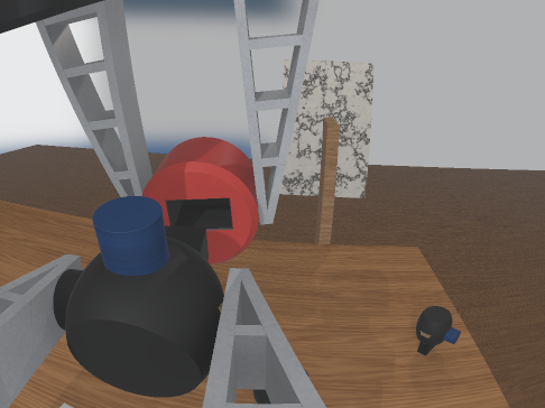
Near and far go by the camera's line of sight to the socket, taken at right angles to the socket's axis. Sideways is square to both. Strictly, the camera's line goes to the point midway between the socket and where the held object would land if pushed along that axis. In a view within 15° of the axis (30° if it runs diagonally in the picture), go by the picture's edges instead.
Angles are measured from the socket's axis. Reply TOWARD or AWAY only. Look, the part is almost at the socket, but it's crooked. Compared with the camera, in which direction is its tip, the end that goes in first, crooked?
TOWARD

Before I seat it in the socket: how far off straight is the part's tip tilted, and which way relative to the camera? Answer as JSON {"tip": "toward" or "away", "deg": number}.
{"tip": "toward", "deg": 2}

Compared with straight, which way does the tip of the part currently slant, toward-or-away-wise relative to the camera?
Toward the camera

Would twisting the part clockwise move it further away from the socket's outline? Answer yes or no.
Yes

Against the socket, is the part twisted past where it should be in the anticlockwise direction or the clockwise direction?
clockwise

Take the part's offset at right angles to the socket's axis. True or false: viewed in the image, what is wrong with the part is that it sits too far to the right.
False

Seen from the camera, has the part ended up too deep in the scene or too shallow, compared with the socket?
Too deep

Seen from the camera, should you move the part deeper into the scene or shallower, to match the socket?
Shallower
